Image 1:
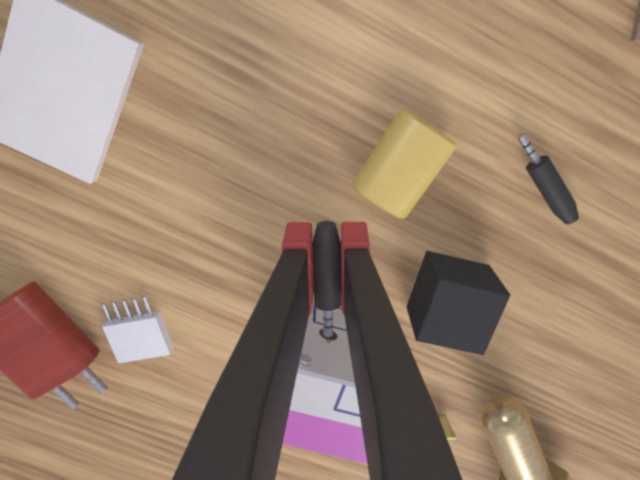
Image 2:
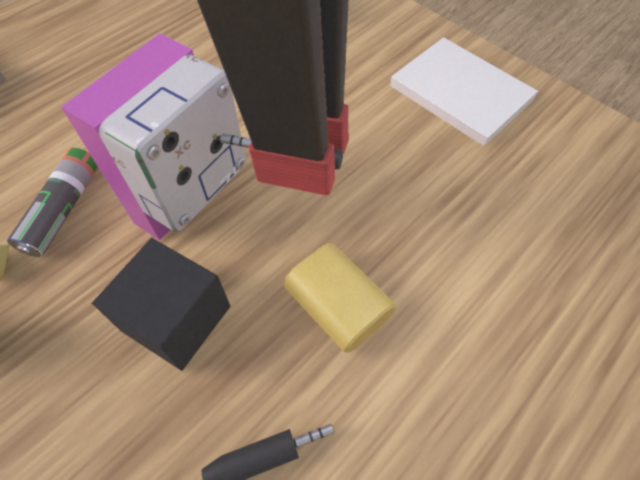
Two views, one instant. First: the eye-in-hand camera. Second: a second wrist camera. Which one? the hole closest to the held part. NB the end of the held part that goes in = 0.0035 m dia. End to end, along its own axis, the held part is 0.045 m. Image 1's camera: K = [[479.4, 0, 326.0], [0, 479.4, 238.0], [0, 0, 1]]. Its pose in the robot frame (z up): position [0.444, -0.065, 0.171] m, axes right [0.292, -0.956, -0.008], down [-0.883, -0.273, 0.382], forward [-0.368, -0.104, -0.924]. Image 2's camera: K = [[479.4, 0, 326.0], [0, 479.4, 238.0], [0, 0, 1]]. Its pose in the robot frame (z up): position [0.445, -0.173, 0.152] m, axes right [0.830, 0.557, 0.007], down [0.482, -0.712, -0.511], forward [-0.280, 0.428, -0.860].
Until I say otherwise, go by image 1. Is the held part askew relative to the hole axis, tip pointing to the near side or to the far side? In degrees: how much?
Far side, 7 degrees

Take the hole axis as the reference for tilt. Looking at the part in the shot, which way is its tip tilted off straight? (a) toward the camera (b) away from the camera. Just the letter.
b

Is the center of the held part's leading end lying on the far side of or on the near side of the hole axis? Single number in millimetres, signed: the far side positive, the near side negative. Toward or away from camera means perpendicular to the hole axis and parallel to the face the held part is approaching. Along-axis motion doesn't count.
-4.7

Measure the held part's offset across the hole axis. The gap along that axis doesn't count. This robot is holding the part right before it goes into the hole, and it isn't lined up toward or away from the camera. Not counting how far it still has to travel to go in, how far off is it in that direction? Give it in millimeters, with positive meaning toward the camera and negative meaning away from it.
+4.7 mm
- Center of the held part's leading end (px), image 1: (328, 335)
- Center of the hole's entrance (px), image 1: (328, 334)
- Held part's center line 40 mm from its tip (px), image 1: (326, 237)
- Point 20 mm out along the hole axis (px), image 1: (344, 290)
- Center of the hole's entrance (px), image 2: (216, 144)
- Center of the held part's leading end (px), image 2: (221, 137)
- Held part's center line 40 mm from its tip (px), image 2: (327, 157)
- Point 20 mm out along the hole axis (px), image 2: (259, 168)
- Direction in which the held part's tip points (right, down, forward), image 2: [-0.96, -0.21, 0.18]
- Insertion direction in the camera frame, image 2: [-0.83, -0.48, 0.28]
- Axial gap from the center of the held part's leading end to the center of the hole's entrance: 2.6 mm
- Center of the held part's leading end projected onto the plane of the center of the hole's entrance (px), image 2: (215, 134)
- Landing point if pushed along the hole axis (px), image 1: (326, 340)
